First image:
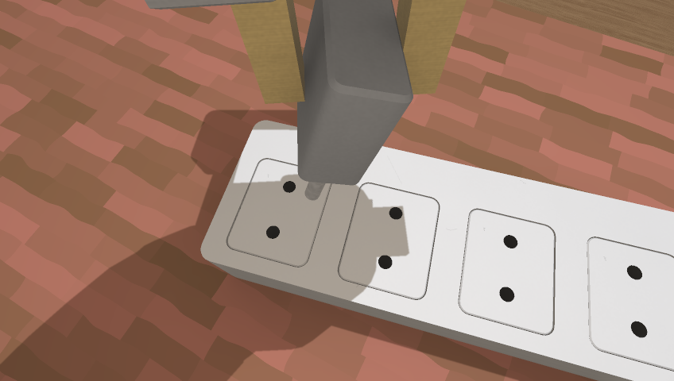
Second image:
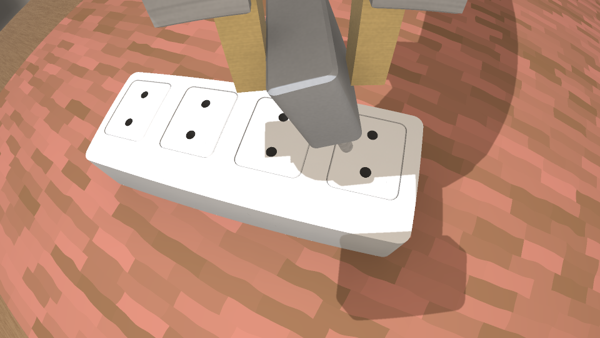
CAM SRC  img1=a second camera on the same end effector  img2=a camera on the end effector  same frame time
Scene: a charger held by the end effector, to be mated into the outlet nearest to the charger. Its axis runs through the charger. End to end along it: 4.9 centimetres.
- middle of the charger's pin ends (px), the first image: (310, 167)
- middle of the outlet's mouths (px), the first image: (281, 208)
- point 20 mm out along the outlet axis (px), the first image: (271, 187)
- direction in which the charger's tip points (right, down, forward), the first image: [-0.27, 0.47, 0.84]
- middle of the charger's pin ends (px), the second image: (343, 122)
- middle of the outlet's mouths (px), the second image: (369, 153)
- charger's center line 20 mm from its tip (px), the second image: (329, 92)
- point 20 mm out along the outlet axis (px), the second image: (376, 128)
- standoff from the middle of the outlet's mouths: 28.6 mm
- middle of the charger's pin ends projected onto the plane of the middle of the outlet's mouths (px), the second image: (339, 159)
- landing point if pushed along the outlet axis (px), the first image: (316, 202)
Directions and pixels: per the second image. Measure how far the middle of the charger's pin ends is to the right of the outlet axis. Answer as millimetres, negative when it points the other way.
-12.2
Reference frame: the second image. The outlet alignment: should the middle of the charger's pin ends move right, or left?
right
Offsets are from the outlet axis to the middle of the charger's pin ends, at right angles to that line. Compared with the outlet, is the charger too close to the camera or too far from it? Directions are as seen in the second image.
Too close
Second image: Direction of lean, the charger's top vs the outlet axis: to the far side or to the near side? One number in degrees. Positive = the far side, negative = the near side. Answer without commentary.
-10
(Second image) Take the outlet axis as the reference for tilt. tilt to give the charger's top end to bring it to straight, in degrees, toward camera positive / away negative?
-10°
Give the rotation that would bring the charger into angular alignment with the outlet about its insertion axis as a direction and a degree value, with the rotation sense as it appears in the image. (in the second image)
clockwise 18 deg
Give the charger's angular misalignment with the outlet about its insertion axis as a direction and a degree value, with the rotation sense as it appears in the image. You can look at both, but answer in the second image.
anticlockwise 18 deg
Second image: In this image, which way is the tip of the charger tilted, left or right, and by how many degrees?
Right, 14 degrees
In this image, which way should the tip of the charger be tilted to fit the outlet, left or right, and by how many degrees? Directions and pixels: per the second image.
Left, 14 degrees
